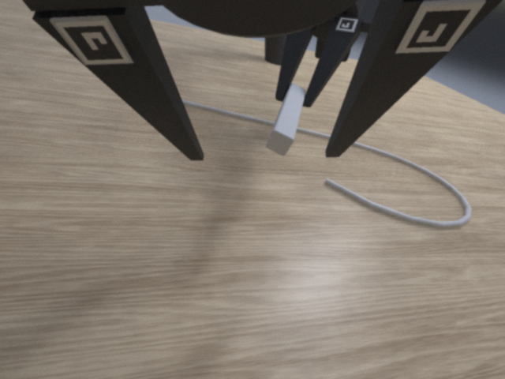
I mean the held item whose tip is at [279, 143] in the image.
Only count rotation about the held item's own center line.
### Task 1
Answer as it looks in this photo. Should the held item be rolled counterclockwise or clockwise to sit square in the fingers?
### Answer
Counterclockwise

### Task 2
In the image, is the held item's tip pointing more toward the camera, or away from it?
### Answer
Toward

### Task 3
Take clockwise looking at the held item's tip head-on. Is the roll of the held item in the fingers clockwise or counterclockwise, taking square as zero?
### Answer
Clockwise

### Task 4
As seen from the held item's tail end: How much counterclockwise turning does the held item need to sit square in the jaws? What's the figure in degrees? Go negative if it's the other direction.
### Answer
-19
